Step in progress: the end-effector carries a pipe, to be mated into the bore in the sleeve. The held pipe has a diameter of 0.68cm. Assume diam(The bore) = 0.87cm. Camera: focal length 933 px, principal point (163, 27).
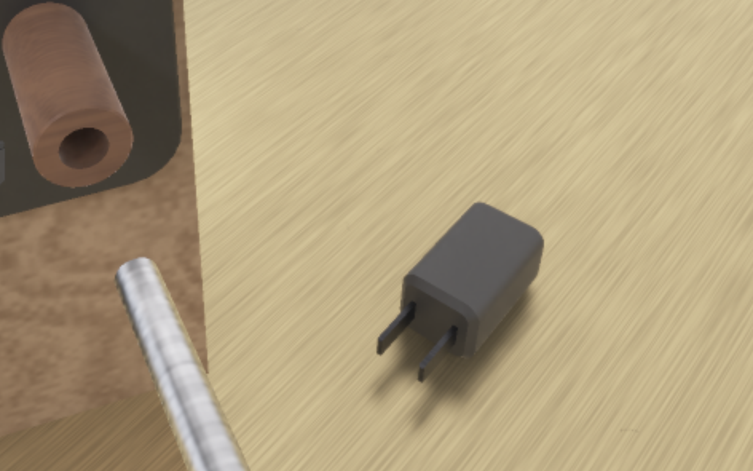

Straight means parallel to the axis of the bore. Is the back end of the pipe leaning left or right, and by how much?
Right, 2°

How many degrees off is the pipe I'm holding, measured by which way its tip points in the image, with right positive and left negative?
-2°

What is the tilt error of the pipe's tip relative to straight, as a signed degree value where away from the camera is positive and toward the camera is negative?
+3°

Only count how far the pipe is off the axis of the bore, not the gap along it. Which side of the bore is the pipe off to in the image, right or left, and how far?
Right, 1.0 mm

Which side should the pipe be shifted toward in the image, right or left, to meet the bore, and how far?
Left, 1.0 mm

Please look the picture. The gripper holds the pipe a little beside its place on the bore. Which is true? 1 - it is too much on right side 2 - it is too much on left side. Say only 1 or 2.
1

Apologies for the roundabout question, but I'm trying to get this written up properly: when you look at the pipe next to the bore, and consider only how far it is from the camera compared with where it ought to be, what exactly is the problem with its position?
It's too far from the camera

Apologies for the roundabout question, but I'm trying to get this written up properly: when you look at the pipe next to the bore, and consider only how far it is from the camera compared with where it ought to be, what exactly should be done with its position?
Move it closer to the camera
